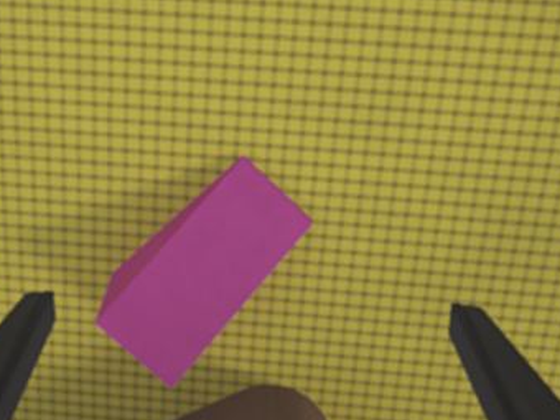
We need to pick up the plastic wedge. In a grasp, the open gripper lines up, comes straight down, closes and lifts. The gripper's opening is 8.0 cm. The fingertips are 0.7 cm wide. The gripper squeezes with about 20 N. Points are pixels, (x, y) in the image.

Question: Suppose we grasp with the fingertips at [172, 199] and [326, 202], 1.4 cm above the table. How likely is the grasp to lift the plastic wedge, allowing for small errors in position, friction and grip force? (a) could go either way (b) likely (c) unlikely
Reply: c
